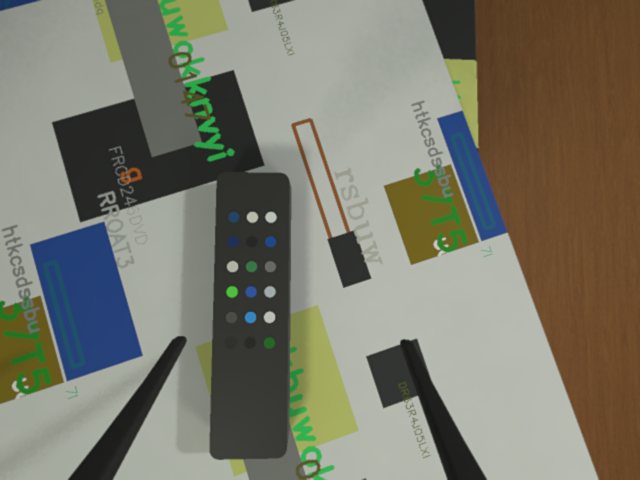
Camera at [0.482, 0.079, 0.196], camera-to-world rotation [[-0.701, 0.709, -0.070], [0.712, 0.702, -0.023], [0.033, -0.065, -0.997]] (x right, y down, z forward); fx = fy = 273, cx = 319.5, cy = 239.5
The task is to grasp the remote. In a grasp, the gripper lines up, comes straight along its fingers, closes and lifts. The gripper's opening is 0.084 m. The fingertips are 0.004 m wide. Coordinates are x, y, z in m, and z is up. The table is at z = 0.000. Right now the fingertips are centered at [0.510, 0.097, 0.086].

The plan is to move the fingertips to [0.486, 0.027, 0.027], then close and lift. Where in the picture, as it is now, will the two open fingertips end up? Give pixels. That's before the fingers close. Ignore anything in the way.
[178, 201] and [314, 205]

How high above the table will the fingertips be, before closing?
0.027 m

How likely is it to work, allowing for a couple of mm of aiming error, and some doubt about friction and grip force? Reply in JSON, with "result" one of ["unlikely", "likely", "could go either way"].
{"result": "unlikely"}
